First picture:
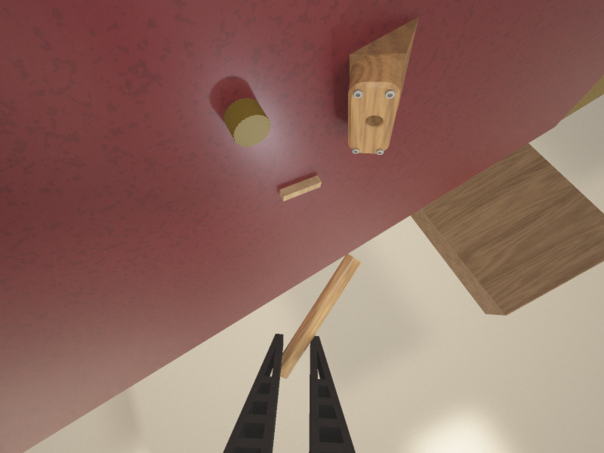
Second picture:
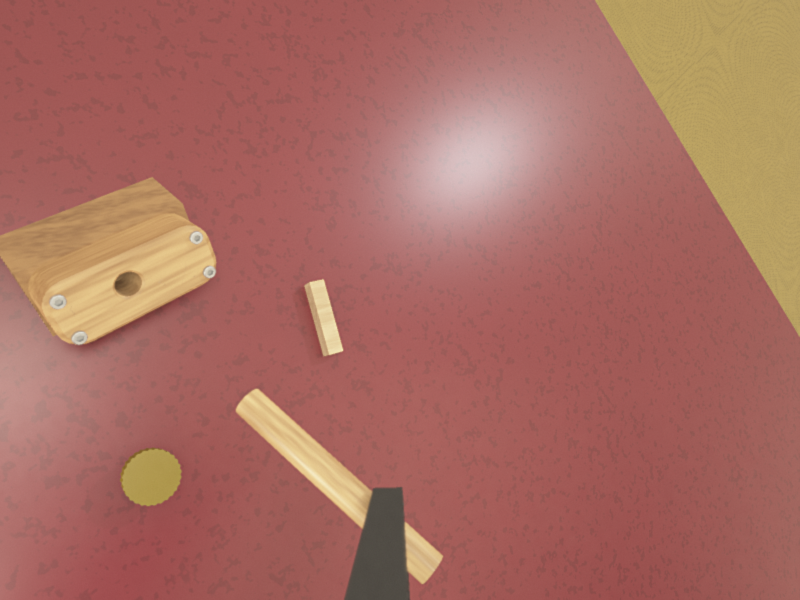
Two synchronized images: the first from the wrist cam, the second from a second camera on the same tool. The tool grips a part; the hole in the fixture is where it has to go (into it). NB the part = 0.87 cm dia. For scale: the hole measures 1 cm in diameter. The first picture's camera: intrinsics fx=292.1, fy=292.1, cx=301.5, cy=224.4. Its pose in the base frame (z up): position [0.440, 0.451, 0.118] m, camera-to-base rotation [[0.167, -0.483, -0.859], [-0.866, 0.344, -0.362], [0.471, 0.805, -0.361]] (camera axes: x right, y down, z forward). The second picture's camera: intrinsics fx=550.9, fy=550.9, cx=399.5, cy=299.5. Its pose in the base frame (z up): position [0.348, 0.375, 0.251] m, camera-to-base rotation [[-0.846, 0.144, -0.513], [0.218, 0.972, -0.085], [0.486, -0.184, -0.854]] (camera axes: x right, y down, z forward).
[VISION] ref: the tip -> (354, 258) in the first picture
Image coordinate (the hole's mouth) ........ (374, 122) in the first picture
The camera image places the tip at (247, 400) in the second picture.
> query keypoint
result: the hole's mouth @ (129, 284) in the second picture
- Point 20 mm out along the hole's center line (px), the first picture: (371, 151)
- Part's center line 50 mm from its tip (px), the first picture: (300, 341)
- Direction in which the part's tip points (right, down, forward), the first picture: [0.55, -0.84, 0.05]
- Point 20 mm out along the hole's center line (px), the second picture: (151, 304)
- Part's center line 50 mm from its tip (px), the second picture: (380, 522)
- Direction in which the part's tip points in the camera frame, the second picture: [-0.77, -0.61, 0.20]
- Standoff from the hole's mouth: 83.6 mm
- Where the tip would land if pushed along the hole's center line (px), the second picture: (133, 294)
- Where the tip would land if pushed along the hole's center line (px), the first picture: (366, 121)
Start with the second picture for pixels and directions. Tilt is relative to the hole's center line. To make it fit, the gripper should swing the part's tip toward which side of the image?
Right
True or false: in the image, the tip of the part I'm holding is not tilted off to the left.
False
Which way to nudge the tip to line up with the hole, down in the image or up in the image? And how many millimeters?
Up, 4.1 mm
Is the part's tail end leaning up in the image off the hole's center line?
No
